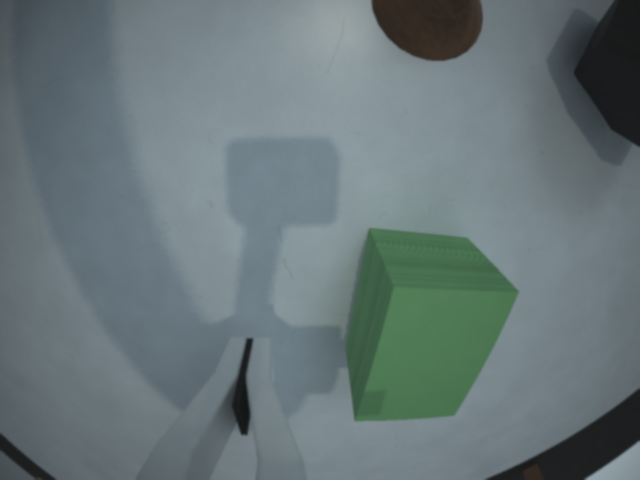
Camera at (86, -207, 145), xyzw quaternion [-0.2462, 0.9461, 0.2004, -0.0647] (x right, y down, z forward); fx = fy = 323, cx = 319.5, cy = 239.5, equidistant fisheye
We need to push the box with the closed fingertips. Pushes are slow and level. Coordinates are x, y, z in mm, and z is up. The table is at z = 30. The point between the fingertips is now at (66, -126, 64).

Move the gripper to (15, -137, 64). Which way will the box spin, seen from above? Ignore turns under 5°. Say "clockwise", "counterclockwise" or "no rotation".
counterclockwise

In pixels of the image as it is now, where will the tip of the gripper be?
(388, 380)

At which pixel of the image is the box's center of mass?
(416, 328)

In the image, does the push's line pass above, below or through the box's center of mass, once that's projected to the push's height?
Below it

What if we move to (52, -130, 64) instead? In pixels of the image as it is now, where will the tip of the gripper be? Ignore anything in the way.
(293, 361)

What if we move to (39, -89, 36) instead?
(280, 379)
